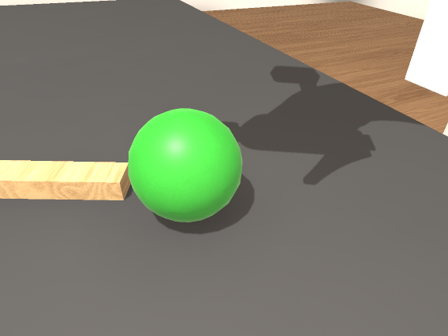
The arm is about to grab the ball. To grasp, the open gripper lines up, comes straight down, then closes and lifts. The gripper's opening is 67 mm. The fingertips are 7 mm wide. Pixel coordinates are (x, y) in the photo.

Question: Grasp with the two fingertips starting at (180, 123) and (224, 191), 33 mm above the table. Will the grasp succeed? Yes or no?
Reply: Yes
